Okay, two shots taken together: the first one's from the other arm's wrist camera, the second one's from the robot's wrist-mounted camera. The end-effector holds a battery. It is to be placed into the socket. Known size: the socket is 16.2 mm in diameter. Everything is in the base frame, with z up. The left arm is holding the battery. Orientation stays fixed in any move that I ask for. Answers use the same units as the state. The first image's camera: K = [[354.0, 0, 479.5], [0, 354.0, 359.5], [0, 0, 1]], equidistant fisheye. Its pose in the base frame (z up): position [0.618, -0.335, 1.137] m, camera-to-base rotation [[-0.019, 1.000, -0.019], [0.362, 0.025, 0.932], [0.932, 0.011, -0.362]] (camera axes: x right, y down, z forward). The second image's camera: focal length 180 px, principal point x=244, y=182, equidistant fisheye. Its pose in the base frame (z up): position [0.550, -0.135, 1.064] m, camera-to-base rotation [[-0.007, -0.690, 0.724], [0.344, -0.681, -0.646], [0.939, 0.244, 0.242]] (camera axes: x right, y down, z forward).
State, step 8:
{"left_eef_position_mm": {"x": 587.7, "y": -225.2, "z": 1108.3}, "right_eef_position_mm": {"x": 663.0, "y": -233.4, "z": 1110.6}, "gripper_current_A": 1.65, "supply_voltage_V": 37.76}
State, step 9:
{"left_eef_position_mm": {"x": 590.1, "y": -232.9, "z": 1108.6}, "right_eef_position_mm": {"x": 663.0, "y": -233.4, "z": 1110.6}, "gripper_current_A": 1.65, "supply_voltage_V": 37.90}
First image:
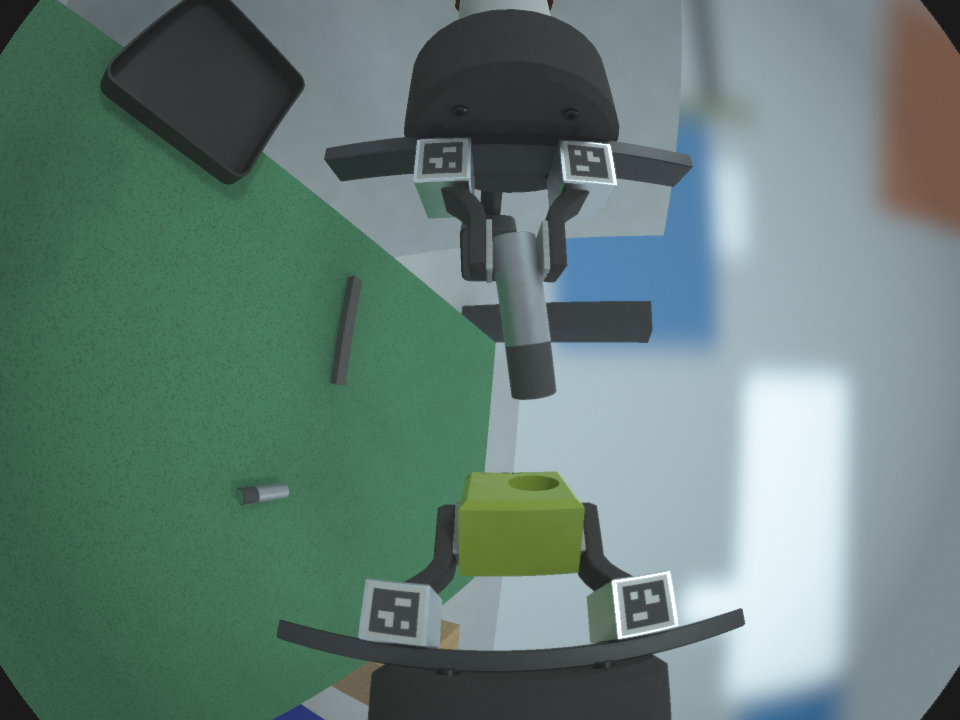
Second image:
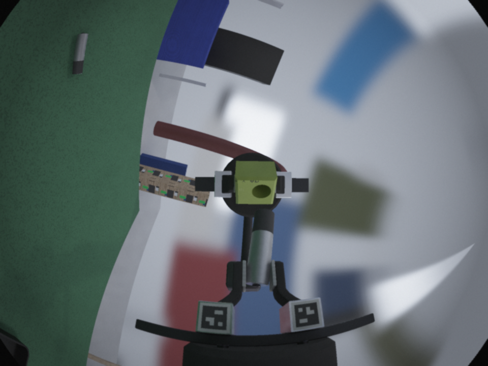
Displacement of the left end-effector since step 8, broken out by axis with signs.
{"x": 2.4, "y": -7.7, "z": 0.3}

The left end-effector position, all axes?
{"x": 590.1, "y": -232.9, "z": 1108.6}

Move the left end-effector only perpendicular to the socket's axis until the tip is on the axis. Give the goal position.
{"x": 590.0, "y": -237.7, "z": 1110.1}

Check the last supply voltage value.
37.90 V
